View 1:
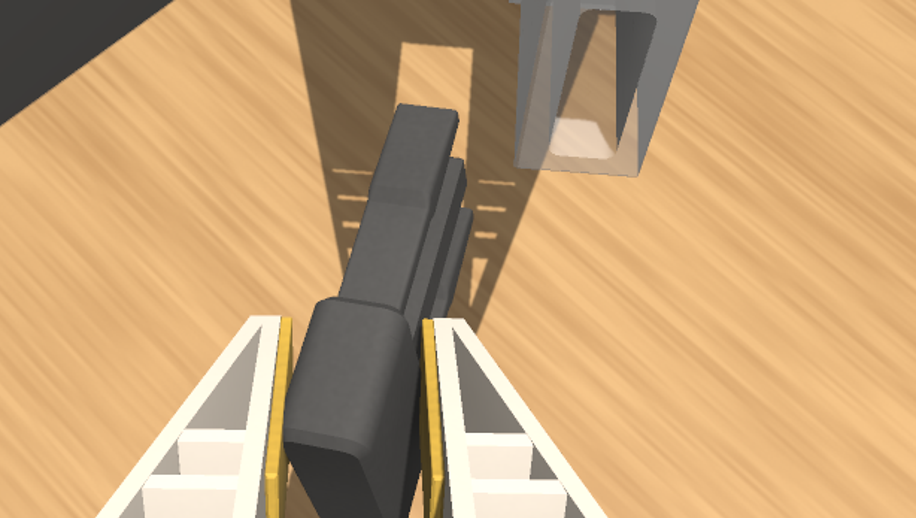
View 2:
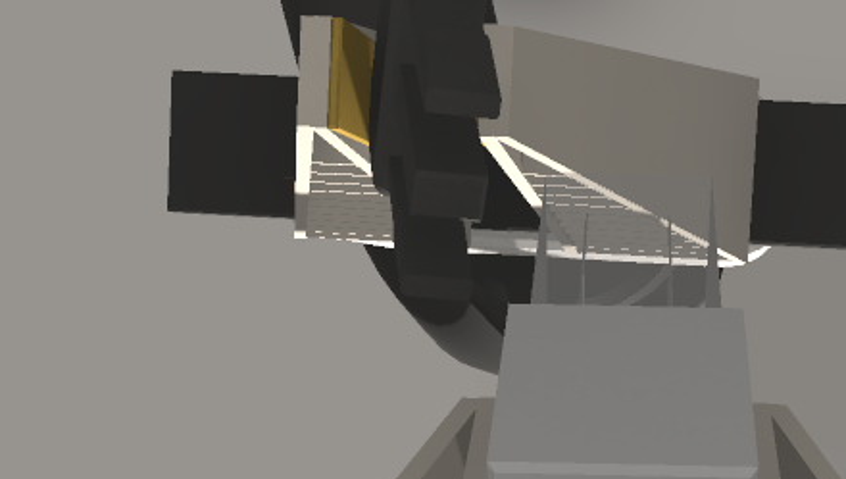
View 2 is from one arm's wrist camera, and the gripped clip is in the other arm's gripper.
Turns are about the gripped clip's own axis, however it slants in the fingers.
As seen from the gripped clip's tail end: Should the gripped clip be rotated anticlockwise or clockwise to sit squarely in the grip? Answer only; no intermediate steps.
Clockwise
